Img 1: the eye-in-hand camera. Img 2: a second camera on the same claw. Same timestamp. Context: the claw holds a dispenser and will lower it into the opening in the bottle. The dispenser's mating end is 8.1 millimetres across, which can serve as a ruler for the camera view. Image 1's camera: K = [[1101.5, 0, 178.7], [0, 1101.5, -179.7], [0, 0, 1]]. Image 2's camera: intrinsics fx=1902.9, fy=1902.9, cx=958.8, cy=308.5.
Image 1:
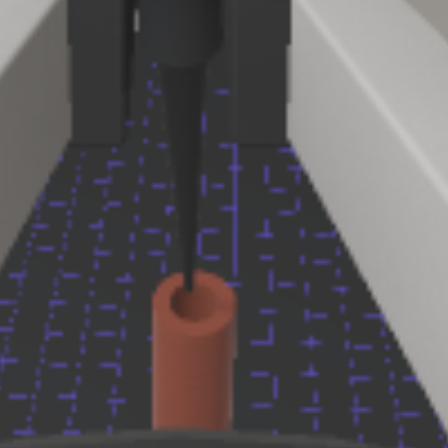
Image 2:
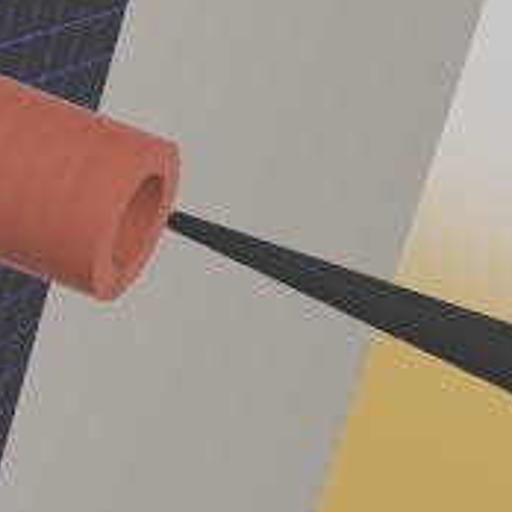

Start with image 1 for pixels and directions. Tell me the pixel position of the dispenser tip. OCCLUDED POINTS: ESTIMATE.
(189, 288)
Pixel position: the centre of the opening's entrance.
(194, 302)
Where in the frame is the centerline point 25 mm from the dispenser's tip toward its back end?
(185, 184)
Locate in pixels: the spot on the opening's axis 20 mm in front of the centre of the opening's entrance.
(196, 208)
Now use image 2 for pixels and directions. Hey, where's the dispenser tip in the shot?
(172, 219)
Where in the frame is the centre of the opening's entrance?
(138, 221)
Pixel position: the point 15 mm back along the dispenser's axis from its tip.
(338, 287)
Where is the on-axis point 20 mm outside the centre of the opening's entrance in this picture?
(370, 309)
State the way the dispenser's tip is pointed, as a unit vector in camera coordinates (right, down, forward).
[-0.93, -0.37, 0.04]
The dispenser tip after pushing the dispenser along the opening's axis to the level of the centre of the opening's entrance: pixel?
(144, 208)
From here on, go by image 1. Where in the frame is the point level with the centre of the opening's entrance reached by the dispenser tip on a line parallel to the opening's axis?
(188, 299)
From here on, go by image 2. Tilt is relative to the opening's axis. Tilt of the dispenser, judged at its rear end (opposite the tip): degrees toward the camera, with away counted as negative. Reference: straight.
8°
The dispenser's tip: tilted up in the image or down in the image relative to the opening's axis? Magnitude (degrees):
1° up
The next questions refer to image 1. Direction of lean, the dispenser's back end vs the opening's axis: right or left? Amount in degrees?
2° left
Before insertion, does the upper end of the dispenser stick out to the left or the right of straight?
left
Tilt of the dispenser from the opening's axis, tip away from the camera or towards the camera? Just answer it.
Away
